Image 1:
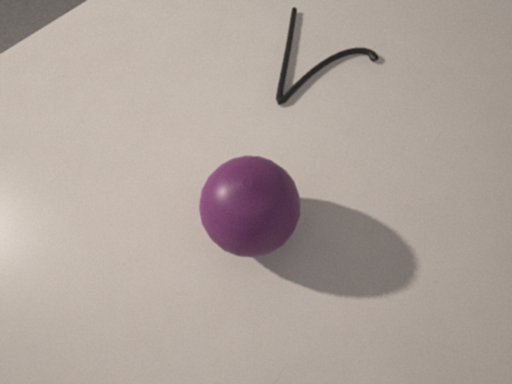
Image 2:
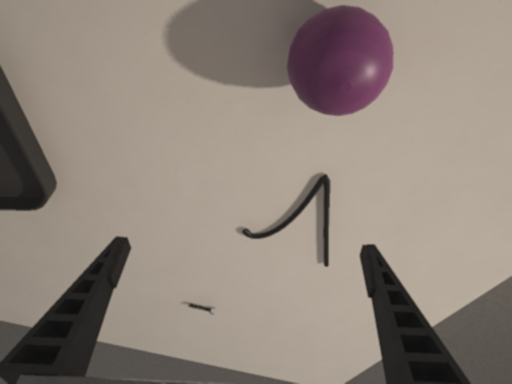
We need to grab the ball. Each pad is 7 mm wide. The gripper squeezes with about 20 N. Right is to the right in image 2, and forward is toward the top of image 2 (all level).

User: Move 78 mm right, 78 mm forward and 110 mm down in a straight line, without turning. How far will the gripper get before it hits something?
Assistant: All the way
